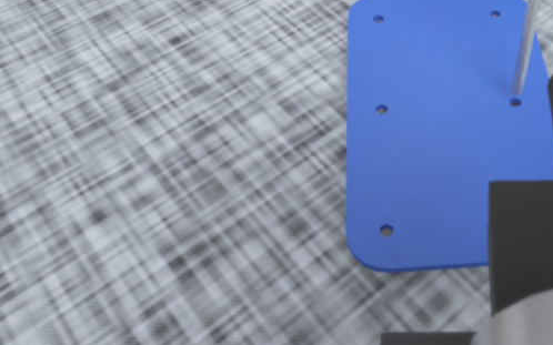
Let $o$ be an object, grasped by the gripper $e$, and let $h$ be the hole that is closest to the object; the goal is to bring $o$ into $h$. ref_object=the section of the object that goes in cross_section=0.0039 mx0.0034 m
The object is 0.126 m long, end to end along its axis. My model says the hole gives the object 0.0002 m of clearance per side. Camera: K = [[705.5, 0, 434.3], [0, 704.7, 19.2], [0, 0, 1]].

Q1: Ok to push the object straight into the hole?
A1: Not yet. Swing the object's top 2° left and 9° toward the camera, pivoting on its tip. Then slide it straight in.
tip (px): (516, 92)
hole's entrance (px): (515, 102)
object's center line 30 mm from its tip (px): (530, 17)
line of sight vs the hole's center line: 42°
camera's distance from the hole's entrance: 24.3 cm
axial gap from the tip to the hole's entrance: 4.7 mm
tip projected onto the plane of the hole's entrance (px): (515, 101)
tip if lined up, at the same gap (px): (516, 92)
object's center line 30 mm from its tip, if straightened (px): (525, 25)
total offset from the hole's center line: 0.2 mm
